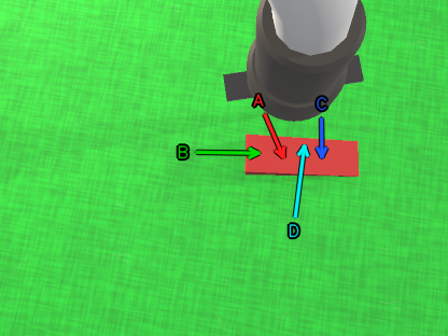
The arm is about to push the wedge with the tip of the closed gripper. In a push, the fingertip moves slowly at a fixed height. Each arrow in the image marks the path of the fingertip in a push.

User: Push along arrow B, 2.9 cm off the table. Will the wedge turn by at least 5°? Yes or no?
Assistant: No
